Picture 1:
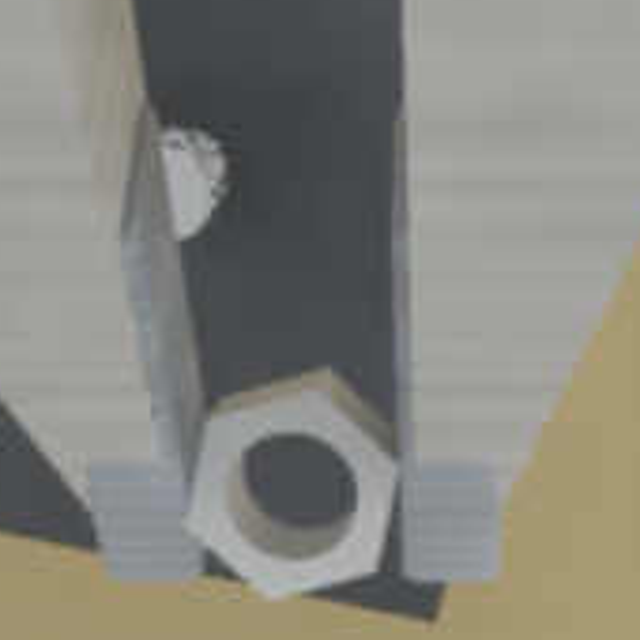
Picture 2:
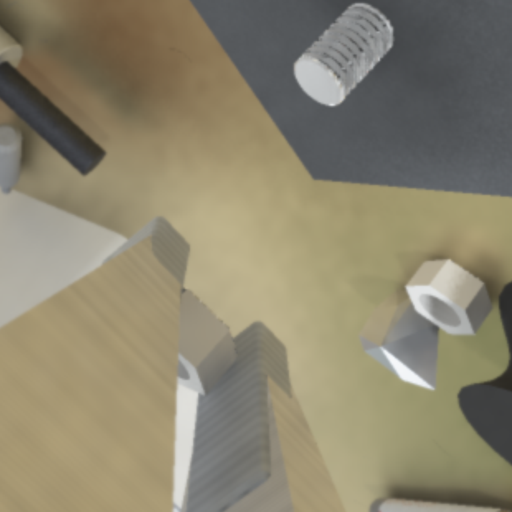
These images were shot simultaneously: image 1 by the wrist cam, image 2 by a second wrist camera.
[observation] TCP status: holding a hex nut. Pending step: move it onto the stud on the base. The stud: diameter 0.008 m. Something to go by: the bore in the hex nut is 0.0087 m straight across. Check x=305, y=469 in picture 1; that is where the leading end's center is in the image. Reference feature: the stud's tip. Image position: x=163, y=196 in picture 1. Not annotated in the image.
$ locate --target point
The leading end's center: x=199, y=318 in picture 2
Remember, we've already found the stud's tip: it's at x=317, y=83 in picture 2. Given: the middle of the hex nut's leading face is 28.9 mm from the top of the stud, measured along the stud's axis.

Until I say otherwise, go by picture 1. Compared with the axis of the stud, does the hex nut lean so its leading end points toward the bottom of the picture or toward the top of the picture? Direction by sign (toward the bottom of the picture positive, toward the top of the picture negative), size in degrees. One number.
4
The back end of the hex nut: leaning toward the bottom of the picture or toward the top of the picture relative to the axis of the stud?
up
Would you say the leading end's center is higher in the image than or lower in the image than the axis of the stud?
lower
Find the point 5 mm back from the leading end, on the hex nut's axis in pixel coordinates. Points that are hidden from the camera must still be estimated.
x=295, y=489
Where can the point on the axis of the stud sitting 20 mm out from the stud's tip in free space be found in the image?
x=121, y=247
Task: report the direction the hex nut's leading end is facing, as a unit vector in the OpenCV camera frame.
[0.05, -0.25, 0.97]
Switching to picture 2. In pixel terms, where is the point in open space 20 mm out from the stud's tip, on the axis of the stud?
x=215, y=190
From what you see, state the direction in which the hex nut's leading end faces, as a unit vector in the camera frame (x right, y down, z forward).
[0.64, -0.63, 0.44]
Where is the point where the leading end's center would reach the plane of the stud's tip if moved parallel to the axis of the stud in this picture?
x=328, y=172
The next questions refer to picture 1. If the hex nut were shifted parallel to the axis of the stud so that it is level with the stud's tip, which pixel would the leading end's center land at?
x=330, y=356
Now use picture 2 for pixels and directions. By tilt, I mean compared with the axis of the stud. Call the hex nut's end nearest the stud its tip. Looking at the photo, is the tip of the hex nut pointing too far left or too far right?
It's pointing too far right.
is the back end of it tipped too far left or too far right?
left
